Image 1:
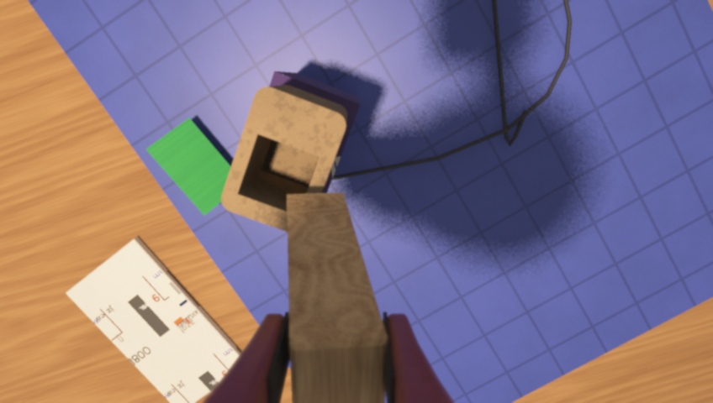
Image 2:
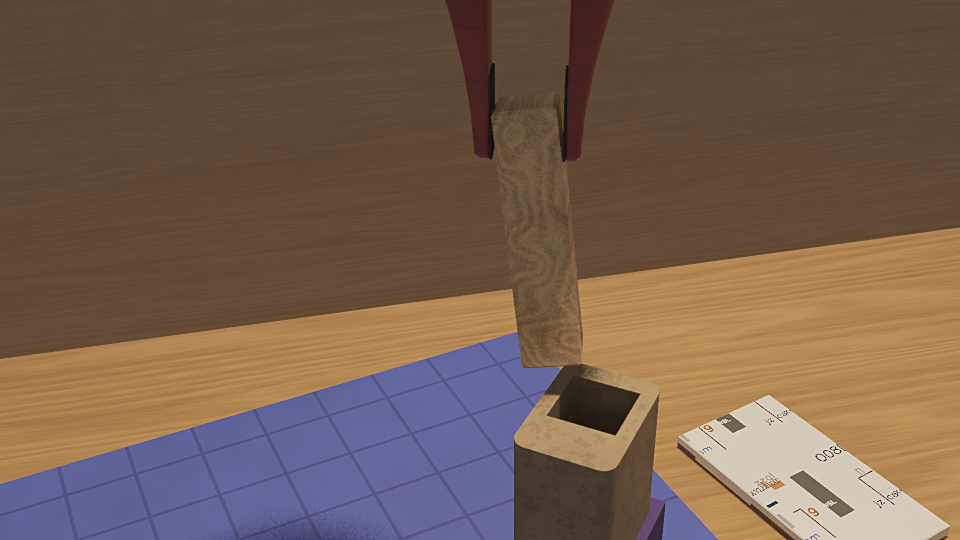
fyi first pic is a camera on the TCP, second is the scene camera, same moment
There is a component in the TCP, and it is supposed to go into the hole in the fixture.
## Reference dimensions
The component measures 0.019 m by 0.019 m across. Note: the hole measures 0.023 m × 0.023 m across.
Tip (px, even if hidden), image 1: [315, 218]
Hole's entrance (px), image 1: [278, 175]
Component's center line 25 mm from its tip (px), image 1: [320, 250]
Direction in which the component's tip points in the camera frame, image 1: [-0.13, -0.36, 0.92]
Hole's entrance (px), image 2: [594, 404]
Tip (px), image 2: [553, 354]
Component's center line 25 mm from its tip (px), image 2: [545, 283]
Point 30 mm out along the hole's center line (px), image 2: [597, 326]
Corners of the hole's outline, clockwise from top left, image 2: [574, 375], [640, 393], [615, 435], [546, 415]
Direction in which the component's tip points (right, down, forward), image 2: [0.12, 0.92, 0.38]
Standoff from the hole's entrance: 9.3 mm
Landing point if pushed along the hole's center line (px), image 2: [552, 377]
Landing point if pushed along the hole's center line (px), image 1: [317, 211]

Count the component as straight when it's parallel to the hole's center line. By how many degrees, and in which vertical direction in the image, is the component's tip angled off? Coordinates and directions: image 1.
8° up

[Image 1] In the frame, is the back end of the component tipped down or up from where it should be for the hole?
down

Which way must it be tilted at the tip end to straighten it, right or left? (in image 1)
right

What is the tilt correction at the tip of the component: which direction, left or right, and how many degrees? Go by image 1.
Right, 7°

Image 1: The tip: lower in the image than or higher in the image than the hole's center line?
Lower

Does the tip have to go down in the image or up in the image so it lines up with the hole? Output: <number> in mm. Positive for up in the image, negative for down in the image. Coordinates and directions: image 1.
13.2

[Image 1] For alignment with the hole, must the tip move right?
No

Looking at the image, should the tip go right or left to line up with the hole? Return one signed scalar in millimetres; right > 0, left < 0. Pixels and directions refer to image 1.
-13.6

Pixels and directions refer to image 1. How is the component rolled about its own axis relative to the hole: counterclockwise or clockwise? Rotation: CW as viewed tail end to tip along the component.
Counterclockwise
